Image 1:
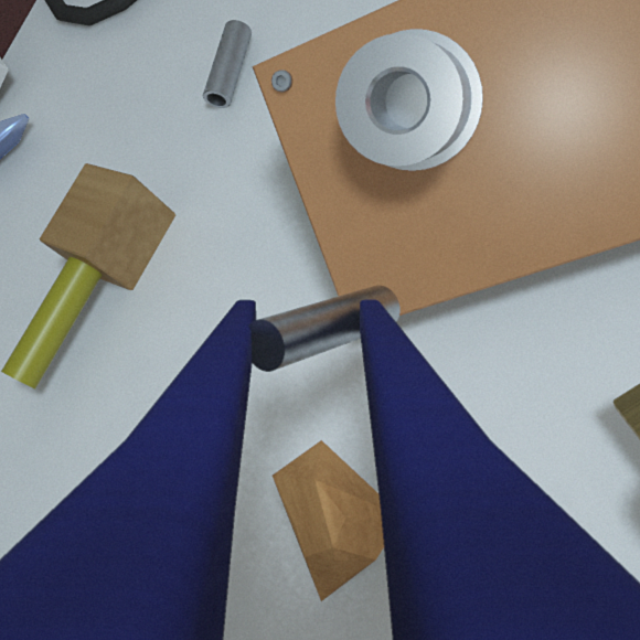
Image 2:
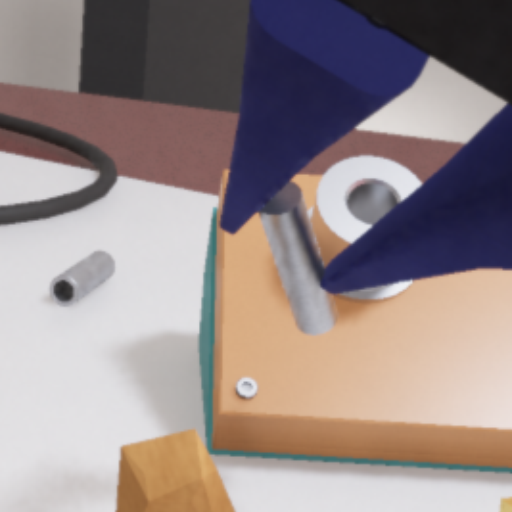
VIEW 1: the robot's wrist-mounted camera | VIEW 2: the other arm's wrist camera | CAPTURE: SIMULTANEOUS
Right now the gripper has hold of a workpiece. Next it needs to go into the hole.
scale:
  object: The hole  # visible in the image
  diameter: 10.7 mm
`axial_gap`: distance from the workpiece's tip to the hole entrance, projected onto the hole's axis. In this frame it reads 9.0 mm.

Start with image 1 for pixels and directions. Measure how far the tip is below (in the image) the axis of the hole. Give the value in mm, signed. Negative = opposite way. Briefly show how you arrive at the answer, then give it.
Tip at (380,307), hole at (397,100)
Gap along the axis ≈ 9.0 mm
Pushed straight in, it lands at (390,296)
Its miss has a component of 196.0 px toward the bottom of the picture
Scale that way ≈ 5.27 px/mm
Offset = 196.0 / 5.27 = 37.2 mm
=> 37.2

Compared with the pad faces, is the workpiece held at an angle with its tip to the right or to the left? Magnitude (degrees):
37° right

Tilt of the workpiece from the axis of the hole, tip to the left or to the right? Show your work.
Tip at (380,307)
30 mm back along its center line: (277,341)
If it were straight, that would be at (340,351)
The difference has a component of 66.3 px to the left
At about 6.21 px/mm, that's 66.3 / 6.21 = 10.7 mm
Its rear end leans asin(10.7 / 30) = 21° that way, so its tip points to the right
=> Right
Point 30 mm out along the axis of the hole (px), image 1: (360,100)
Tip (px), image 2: (316,317)
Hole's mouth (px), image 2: (373,201)
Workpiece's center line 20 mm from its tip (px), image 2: (294,248)
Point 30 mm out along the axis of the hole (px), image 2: (400,111)
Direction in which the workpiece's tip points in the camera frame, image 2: [0.27, 0.71, 0.66]
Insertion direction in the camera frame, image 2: [-0.06, 0.61, 0.79]
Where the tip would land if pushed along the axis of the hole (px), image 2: (309,341)

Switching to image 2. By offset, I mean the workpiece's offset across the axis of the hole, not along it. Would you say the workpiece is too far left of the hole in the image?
Yes
